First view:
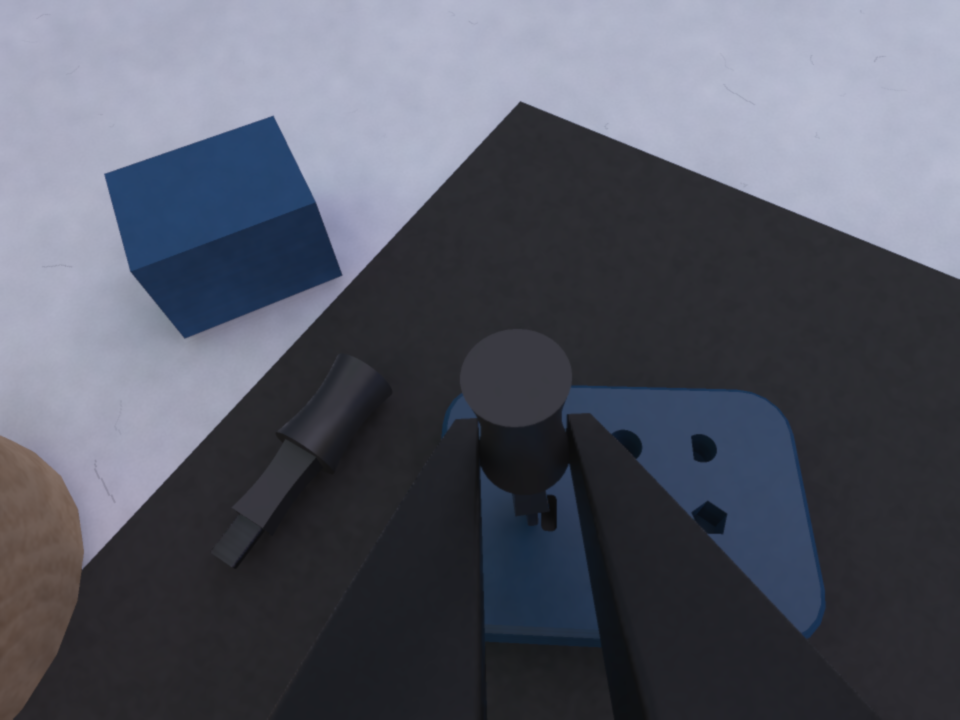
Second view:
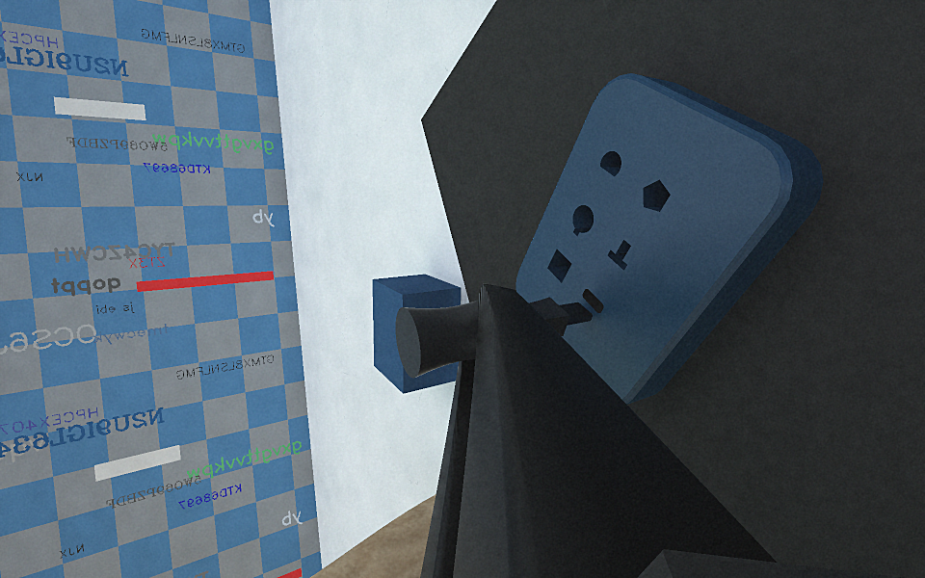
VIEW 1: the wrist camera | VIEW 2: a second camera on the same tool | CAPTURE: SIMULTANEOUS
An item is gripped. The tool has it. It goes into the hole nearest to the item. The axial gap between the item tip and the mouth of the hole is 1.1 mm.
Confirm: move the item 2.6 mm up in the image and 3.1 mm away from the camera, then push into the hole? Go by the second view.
Not yet. That move goes the wrong way. Swing the item's rear end 5.2 degrees towards the camera, pivoting on its tip. Roll it 9.7 degrees clockwise, as seen from its rear end. Move the item 2.6 mm up in the image and 3.1 mm towards the camera. Then push it straight in.

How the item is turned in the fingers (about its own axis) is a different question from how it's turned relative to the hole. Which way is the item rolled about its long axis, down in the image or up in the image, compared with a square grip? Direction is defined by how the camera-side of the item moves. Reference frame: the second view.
up
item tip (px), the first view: x=530, y=510
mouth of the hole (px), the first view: x=549, y=512
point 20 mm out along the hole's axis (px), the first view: x=553, y=482
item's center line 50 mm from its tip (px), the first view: x=517, y=397
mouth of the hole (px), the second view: x=592, y=300
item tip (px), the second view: x=584, y=311
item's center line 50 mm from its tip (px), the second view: x=431, y=338
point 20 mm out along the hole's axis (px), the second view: x=541, y=309
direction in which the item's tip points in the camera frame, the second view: [0.90, -0.10, 0.43]
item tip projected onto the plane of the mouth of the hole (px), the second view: x=586, y=310
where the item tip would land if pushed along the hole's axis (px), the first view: x=530, y=511
